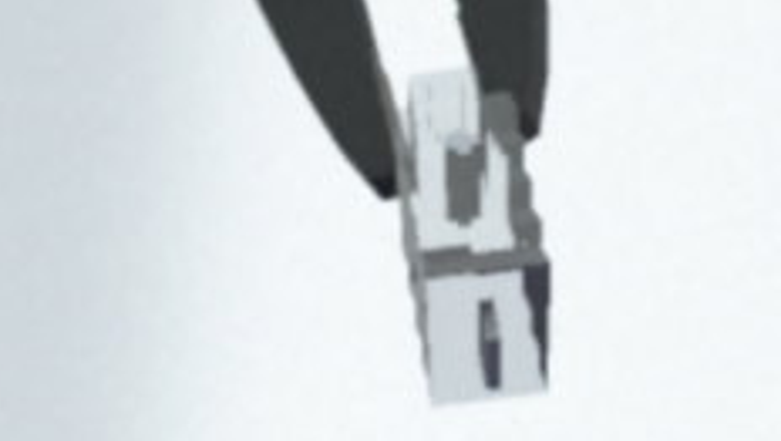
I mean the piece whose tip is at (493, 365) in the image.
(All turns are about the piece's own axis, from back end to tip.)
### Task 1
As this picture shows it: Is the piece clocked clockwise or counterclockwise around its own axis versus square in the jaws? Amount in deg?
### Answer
19.2° clockwise
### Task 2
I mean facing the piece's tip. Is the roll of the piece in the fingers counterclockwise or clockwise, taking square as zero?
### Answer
Clockwise
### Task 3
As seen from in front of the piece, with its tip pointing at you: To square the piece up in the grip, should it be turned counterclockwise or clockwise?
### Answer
Counterclockwise
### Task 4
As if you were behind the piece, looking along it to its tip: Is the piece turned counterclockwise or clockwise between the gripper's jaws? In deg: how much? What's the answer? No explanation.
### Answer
19.2° counterclockwise
